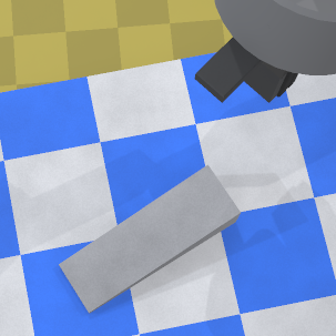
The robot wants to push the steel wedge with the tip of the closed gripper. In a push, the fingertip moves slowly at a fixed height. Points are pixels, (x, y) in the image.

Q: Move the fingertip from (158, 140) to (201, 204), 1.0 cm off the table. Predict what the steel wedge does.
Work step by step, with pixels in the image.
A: In the image, it goes mostly down.
The center of mass is at (166, 229).
The push's line passes right of the center of mass.
Pushing down, right of the center of mass, turns it clockwise.
Answer: It slides, and turns clockwise by about 25° (seen from above).
